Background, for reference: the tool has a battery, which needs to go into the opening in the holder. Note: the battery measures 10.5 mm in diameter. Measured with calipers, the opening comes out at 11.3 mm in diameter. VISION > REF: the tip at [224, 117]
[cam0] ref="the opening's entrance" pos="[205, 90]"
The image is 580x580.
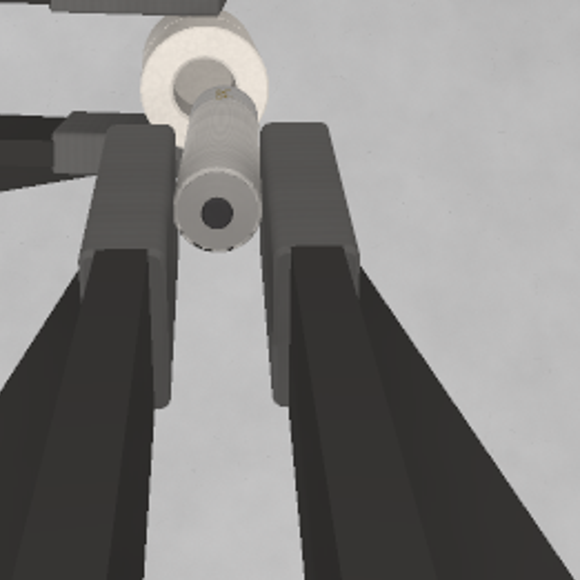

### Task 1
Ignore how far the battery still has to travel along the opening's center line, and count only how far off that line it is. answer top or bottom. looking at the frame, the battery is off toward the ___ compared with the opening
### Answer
top
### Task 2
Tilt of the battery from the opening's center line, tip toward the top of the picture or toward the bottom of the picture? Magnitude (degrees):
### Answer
up, 0.6°
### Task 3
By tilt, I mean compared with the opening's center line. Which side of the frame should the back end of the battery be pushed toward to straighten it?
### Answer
Right
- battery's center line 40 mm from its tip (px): [218, 200]
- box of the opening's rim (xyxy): [173, 59, 236, 121]
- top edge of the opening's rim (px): [204, 59]
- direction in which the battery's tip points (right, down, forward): [0.00, -0.25, 0.97]
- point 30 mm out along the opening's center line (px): [213, 132]
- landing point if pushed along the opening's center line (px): [216, 84]
